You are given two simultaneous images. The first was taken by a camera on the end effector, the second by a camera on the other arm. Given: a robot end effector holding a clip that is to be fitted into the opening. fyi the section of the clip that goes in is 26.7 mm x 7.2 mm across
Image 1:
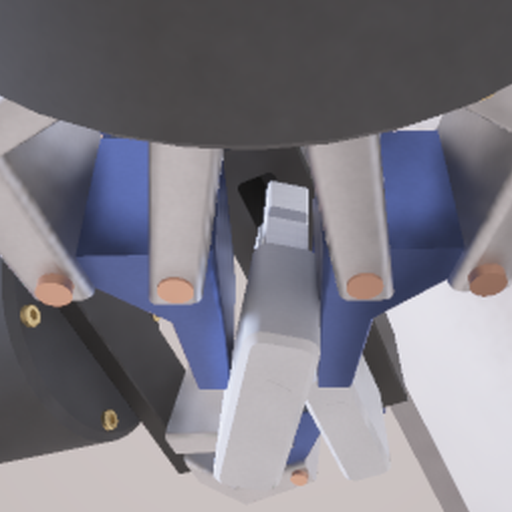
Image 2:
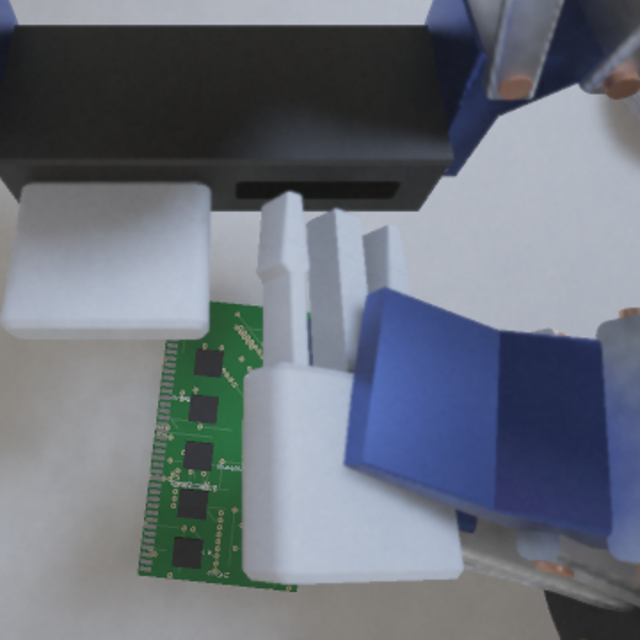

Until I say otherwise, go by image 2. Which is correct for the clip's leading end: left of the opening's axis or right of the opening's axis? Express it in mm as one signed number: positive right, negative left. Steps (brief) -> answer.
Tip at [332, 217], opening at [316, 190]
Gap along the axis ≈ 4.9 mm
Pushed straight in, it lands at [330, 190]
Its miss has a component of 14.0 px right
Scale that way ≈ 6.0 px/mm
Offset = 14.0 / 6.0 = 2.3 mm
Final answer: +2.3
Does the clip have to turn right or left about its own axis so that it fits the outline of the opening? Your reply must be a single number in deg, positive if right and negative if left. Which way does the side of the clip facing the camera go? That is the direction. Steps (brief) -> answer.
Across its tip, its midline runs from [274, 199] to [384, 234]
Matched to the opening, that would run from [259, 216] to [405, 218]
So it's rolled about 34° right
Final answer: -34
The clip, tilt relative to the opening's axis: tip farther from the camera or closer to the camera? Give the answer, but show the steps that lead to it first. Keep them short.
If it were straight, the clip would be seen about 70° from end-on
It's seen about 67° from end-on
Its back end leans 70 - 67 = 3° closer to the camera, so its tip points farther from the camera
Final answer: Farther
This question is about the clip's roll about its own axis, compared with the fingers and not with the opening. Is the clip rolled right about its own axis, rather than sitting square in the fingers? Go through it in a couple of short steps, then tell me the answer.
Across its tip, its midline runs from [274, 199] to [384, 234]
Square in the fingers, that would run from [265, 205] to [395, 229]
So it's rolled about 13° right
Final answer: Yes
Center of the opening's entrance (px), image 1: [281, 236]
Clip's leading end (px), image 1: [276, 239]
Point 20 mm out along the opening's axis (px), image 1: [281, 293]
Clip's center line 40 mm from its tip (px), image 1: [265, 383]
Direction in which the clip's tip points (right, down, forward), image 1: [0.05, -0.61, 0.79]
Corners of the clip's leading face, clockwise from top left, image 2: [260, 207], [288, 191], [400, 227], [370, 240]
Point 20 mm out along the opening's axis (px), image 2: [324, 312]
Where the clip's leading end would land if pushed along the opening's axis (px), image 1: [276, 227]
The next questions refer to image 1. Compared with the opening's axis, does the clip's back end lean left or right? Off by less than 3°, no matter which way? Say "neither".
neither
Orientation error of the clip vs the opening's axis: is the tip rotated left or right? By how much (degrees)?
Right, 2°
